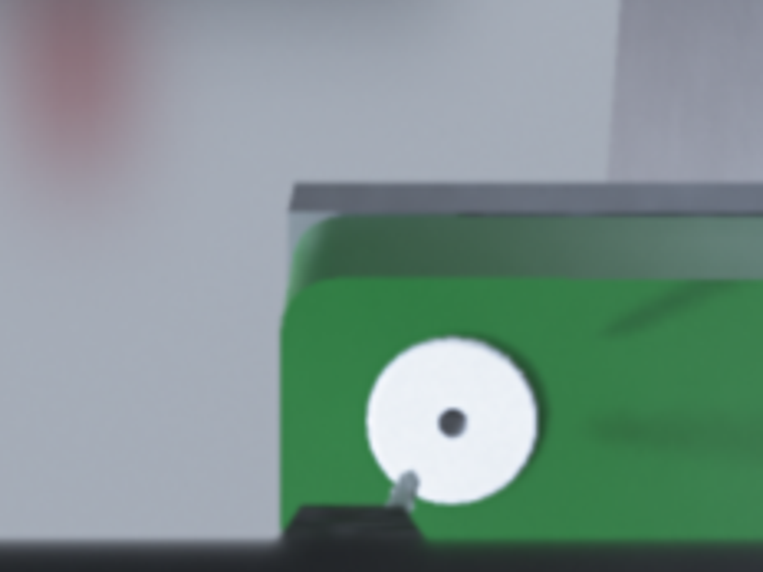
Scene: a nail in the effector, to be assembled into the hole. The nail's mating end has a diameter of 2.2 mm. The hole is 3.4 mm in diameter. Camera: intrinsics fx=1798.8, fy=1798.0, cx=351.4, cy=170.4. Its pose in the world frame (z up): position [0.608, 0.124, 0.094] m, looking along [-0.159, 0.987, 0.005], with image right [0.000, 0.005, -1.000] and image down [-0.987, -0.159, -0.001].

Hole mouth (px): [453, 423]
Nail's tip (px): [412, 470]
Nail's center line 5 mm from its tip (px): [406, 487]
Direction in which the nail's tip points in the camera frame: [0.15, -0.16, 0.98]
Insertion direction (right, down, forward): [0.01, -0.16, 0.99]
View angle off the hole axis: 17°
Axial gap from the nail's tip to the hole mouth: 15.0 mm
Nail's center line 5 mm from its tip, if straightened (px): [414, 487]
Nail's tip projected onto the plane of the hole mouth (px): [408, 422]
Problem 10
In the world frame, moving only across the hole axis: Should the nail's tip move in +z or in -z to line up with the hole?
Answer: -z
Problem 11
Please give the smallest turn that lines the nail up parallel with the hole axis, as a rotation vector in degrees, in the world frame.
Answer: [8, 0, 0]
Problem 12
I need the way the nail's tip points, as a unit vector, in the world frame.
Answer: [0.00, 0.99, -0.15]
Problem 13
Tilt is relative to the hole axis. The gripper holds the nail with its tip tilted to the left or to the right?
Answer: The tip is tilted to the right.
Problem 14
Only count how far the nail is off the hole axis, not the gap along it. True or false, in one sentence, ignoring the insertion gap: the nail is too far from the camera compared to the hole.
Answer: False, it is not too far from the camera.
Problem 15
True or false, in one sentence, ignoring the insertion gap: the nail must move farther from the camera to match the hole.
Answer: True, it must move farther from the camera.
